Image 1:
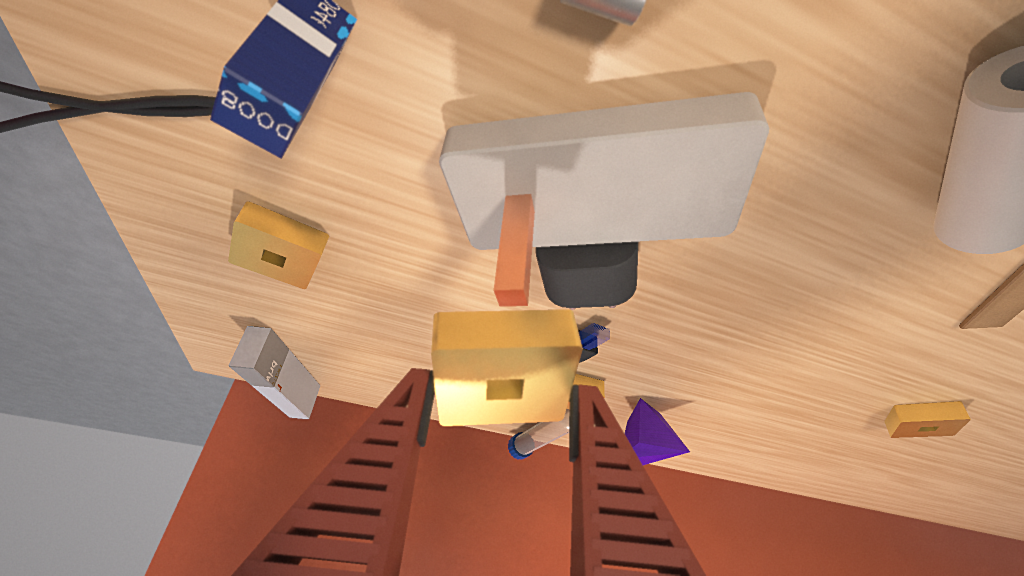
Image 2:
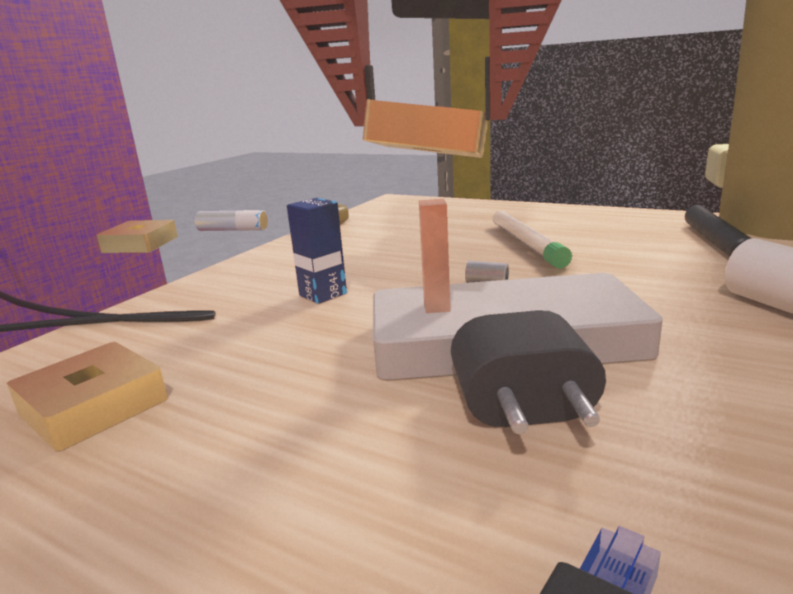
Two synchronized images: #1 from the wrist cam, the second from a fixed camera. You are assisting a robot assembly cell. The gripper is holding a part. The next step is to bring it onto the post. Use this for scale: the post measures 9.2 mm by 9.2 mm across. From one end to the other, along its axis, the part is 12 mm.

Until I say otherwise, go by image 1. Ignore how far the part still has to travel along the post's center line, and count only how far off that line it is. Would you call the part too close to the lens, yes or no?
No
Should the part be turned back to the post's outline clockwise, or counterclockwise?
counterclockwise
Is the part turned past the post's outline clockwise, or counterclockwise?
clockwise
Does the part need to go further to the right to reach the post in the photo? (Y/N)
Y
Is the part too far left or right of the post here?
left
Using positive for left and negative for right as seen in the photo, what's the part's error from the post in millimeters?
+1 mm
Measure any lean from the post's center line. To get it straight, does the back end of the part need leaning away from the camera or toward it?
Away from the camera
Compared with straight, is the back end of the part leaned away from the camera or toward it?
Toward the camera
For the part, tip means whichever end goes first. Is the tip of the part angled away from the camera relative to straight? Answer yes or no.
yes
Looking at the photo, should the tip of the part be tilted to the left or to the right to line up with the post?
To the right.
